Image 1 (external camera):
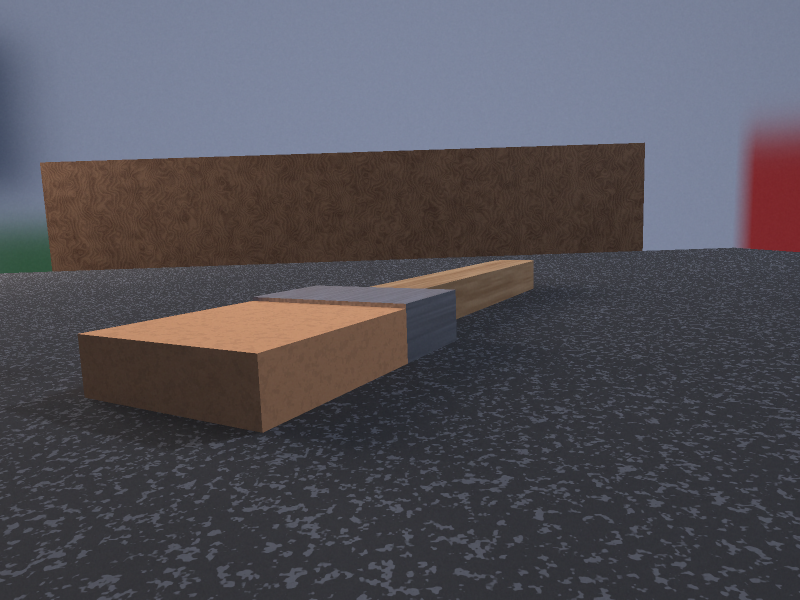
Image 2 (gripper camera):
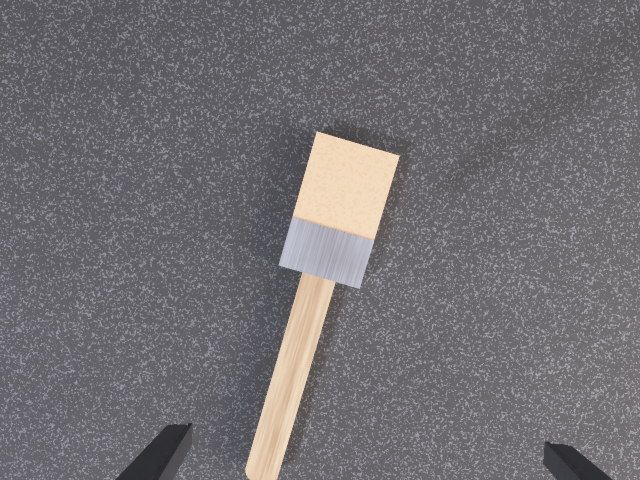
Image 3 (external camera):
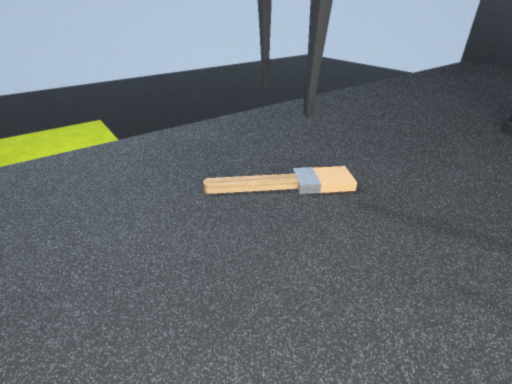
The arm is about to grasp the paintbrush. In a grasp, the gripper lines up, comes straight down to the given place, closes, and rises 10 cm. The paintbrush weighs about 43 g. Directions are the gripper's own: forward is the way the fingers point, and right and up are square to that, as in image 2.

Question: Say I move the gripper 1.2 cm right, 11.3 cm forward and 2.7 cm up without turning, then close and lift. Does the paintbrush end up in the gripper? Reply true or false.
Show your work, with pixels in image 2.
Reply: Open fingertips: (279, 276) and (463, 285)
Their height above the table: 0.3 cm
Way in: clear.
The fingers overlap it by 1.0 cm from their tips.
Width at the pads: 3.2 cm
Once gripped, the pads press on it about 10° from head-on.
Weight: about 43 g
Center of mass: (317, 282), 0.9 cm horizontally from the middle of where it's gripped
The pads can hold that.
Answer: true
